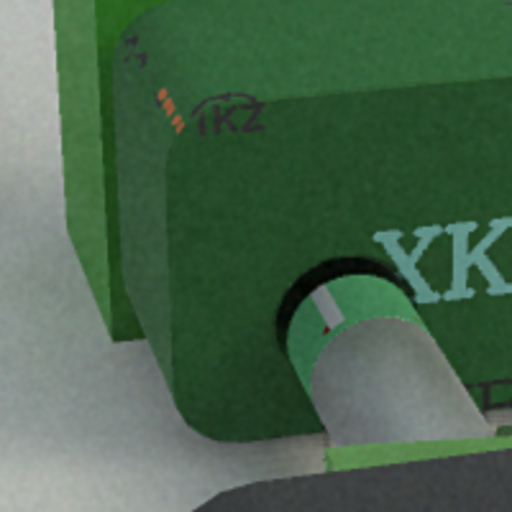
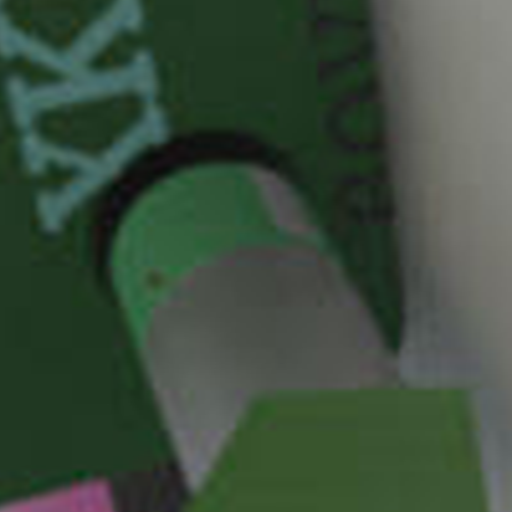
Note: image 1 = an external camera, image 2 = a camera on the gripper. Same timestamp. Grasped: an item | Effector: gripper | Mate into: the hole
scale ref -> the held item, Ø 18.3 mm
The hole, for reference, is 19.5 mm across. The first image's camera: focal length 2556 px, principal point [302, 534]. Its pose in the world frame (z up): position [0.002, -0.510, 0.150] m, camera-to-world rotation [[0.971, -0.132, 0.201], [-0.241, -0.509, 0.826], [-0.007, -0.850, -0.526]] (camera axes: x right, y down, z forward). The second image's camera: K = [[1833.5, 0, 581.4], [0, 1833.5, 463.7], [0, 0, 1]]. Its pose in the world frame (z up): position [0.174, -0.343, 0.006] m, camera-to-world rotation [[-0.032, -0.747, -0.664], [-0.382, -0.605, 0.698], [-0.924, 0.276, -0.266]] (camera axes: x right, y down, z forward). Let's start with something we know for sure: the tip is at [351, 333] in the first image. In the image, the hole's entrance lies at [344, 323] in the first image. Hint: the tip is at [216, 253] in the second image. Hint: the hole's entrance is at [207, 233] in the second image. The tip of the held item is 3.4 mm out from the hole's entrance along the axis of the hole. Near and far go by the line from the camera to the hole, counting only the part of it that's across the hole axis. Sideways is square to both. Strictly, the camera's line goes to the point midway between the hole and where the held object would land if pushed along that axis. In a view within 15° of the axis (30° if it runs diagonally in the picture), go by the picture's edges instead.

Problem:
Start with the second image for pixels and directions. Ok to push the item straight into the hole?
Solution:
Yes. It's lined up and straight, so slide it straight in.
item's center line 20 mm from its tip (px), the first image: [390, 401]
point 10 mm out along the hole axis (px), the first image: [363, 355]
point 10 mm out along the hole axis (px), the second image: [235, 294]
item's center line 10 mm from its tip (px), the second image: [245, 316]
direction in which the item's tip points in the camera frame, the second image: [-0.38, -0.61, 0.70]
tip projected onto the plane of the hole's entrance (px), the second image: [206, 233]
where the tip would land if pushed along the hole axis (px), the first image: [344, 323]
